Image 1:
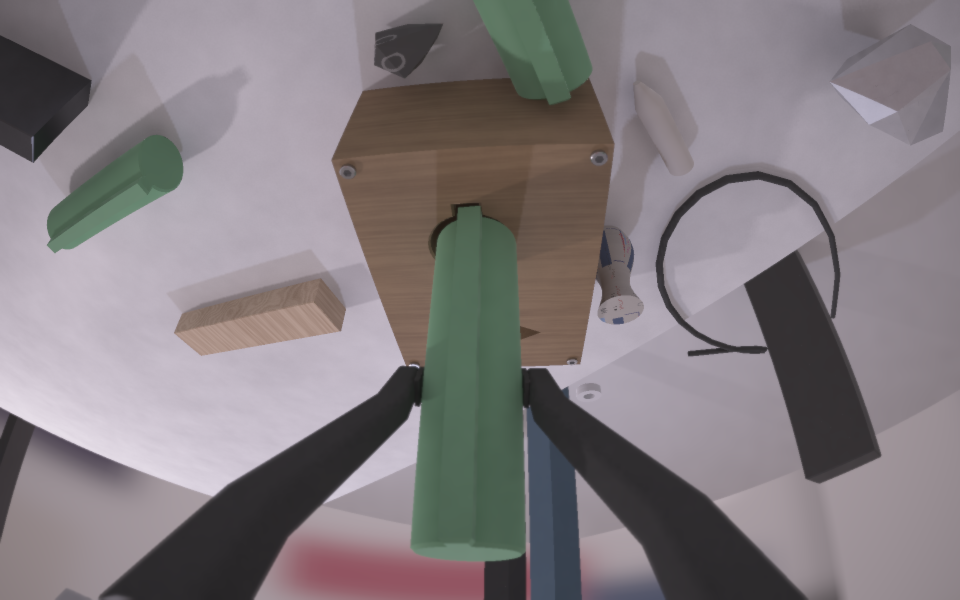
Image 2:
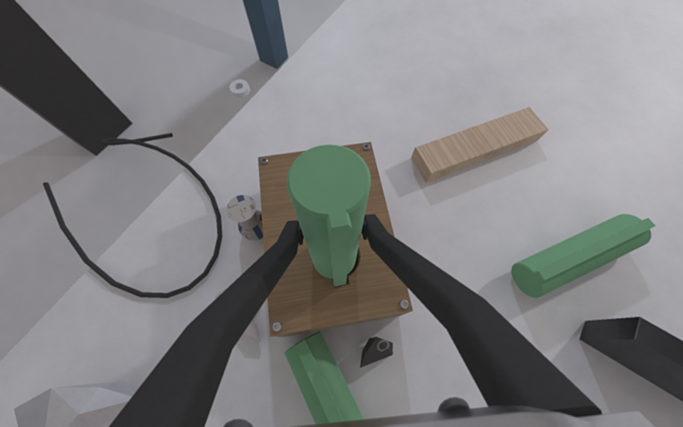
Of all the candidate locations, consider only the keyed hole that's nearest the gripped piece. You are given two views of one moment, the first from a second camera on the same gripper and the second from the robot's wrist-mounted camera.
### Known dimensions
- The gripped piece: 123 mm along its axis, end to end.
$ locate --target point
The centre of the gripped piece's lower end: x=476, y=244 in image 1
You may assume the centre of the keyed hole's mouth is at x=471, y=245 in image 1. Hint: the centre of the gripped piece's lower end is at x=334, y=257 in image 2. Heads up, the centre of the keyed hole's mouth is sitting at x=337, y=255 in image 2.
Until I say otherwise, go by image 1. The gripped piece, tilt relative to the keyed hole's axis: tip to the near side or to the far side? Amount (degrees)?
0 degrees
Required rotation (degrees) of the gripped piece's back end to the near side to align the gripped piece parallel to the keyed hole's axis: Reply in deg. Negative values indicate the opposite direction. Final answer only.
0
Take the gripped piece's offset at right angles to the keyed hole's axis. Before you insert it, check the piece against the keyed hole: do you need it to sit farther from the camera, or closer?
Farther
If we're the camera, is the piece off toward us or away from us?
toward us
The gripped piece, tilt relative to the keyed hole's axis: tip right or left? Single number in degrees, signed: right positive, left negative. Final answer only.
0
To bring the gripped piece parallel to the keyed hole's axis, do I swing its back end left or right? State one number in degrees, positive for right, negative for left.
0
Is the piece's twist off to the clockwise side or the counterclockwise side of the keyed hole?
counterclockwise
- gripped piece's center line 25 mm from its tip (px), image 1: x=475, y=290
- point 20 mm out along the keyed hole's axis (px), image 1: x=469, y=281
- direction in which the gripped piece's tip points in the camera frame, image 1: [0.02, -0.79, 0.62]
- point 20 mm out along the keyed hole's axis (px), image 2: x=336, y=248
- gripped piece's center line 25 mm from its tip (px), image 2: x=333, y=248
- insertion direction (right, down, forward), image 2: [-0.01, 0.39, 0.92]
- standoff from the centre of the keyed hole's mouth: 0 mm
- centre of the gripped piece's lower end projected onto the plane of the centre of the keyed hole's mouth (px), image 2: x=334, y=257
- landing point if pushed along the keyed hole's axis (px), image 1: x=476, y=244
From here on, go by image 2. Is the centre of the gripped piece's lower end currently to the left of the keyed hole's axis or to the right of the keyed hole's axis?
left
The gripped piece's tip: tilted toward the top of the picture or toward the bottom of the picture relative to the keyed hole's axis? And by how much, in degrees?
0 degrees
